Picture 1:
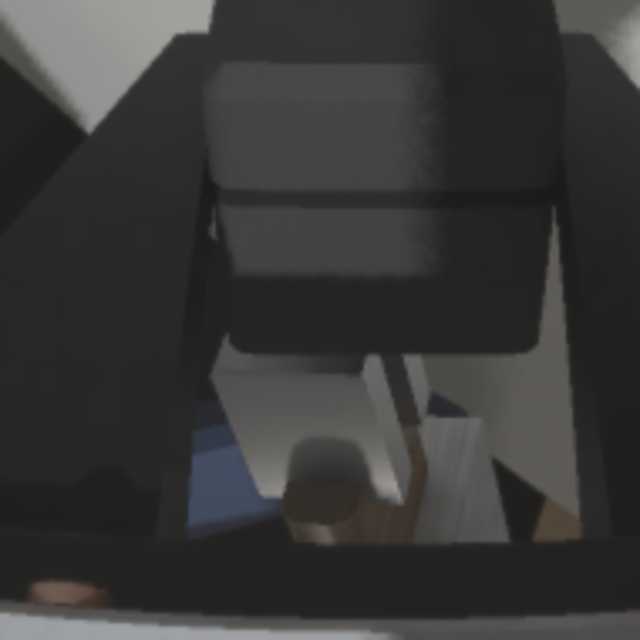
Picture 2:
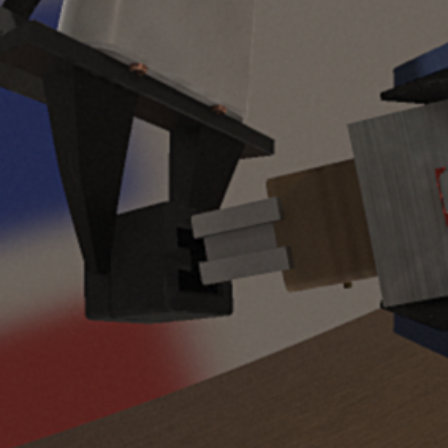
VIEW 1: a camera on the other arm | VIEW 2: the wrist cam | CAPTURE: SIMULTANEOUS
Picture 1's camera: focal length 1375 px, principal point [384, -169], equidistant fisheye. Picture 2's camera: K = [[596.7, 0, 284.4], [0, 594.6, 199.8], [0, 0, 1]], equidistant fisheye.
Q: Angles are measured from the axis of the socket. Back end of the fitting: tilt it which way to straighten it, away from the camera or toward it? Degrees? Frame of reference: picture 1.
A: Away from the camera, 4°
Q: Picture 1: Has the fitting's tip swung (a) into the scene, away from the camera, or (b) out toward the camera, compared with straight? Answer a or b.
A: a
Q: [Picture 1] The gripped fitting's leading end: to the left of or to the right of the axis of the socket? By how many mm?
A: 7.5 mm left
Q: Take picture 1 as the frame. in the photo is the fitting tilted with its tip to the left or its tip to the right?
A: left
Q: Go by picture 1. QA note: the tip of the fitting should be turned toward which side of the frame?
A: Right
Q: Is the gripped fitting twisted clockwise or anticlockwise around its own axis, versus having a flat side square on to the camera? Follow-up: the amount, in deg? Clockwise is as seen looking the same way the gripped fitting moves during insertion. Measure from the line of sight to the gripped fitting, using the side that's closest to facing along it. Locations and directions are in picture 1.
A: 27° anticlockwise
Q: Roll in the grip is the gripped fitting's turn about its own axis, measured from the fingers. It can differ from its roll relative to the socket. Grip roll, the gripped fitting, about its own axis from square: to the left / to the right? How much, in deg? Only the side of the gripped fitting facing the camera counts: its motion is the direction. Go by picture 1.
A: 3° right
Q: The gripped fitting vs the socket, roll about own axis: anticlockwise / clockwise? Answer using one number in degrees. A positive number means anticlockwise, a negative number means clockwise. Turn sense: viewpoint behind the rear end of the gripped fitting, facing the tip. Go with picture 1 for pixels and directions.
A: 11
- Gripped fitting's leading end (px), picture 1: [304, 316]
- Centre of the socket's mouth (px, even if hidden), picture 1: [384, 246]
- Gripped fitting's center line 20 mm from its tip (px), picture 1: [346, 443]
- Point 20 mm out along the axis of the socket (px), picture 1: [384, 380]
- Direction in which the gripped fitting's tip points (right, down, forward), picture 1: [-0.18, -0.88, -0.43]
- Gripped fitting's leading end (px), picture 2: [211, 249]
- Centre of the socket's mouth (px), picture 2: [200, 260]
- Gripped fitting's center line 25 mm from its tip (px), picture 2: [315, 228]
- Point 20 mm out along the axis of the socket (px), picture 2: [268, 248]
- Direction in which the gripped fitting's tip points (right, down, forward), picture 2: [-0.93, 0.21, 0.31]
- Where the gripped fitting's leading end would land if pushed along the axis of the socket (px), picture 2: [180, 255]
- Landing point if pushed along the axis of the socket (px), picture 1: [300, 249]
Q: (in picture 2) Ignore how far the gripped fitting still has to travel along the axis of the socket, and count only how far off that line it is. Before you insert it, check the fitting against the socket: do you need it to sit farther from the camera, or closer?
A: Farther
